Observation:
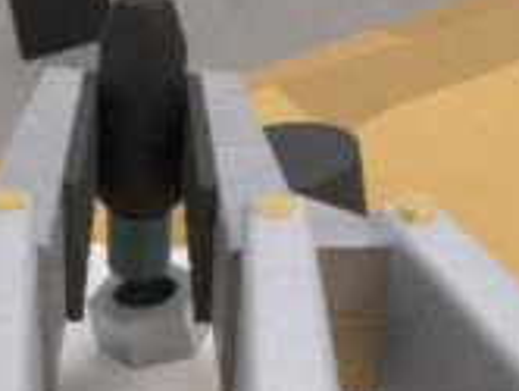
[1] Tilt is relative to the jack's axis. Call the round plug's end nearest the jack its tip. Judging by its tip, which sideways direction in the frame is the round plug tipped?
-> Left
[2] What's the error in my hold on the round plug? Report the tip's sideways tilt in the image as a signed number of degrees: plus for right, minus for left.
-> -11°
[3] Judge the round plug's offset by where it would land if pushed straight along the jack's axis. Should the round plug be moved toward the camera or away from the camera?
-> away from the camera
